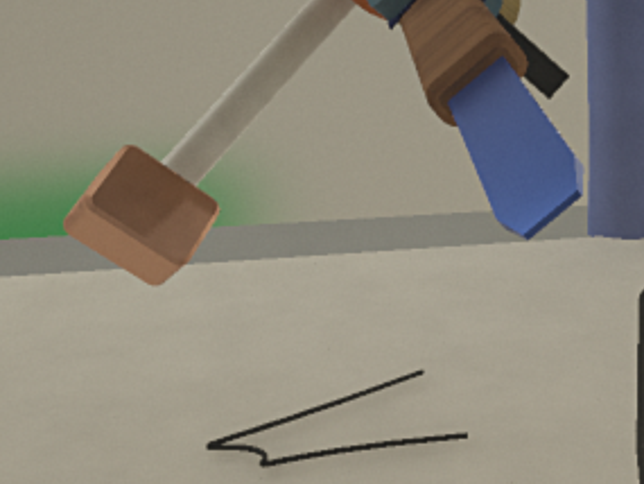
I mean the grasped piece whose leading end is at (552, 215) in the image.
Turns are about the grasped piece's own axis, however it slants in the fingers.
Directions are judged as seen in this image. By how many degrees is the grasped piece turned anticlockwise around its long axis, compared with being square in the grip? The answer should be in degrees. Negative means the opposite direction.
-9.2

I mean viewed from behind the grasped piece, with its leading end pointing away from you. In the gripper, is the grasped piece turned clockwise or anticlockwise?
anticlockwise
